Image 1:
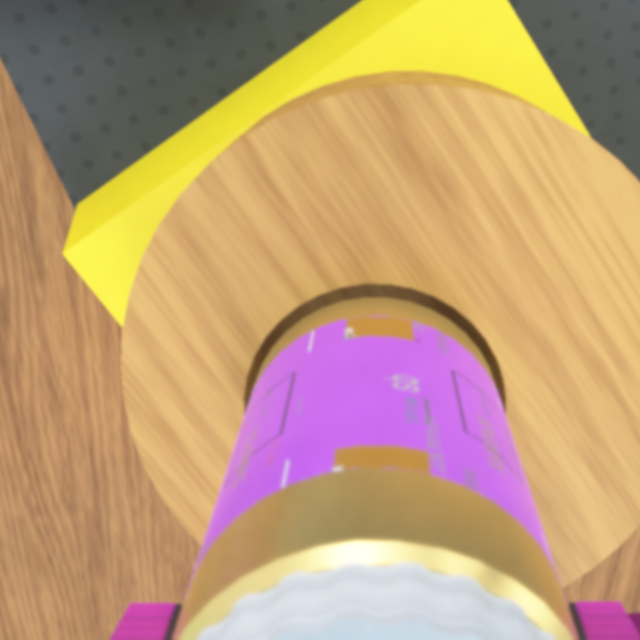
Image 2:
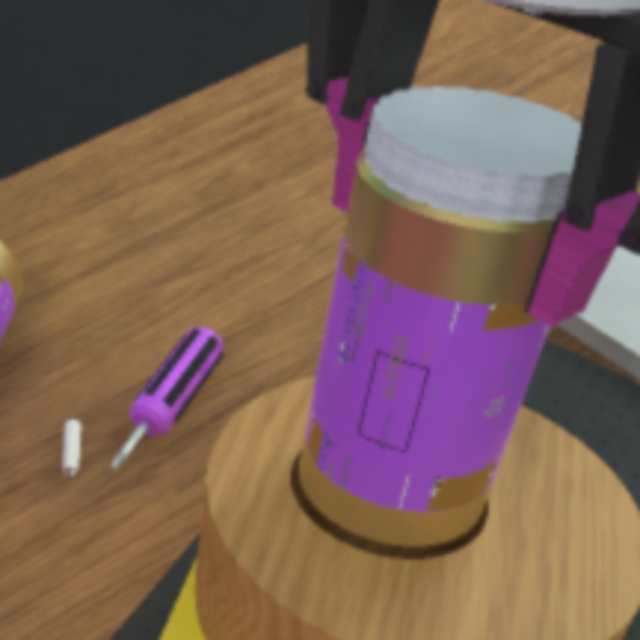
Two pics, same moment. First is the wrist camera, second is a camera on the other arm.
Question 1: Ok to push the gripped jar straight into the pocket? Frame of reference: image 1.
Yes. It's lined up and straight, so slide it straight in.
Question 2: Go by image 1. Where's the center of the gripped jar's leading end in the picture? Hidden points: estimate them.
(375, 411)
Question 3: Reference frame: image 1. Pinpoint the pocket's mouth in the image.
(375, 409)
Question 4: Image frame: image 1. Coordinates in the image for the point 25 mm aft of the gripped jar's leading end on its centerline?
(375, 456)
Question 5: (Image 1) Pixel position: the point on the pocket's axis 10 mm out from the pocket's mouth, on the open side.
(375, 425)
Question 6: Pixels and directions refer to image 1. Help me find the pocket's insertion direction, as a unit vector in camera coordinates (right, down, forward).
[0.00, -0.29, 0.96]
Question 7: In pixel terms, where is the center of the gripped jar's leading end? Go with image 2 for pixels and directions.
(389, 484)
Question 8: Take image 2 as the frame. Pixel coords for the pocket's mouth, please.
(388, 487)
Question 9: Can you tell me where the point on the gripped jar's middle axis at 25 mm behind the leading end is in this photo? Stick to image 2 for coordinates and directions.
(405, 427)
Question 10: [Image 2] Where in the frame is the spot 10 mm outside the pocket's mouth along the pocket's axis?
(394, 465)
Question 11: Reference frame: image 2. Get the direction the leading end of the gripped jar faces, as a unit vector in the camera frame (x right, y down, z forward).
[-0.09, 0.76, 0.64]
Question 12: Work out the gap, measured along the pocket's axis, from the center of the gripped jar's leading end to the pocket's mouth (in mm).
1.4
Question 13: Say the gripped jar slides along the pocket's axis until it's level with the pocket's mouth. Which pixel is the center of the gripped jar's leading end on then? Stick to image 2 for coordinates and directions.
(388, 487)
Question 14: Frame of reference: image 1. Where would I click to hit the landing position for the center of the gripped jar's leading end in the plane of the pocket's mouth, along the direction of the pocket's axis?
(375, 409)
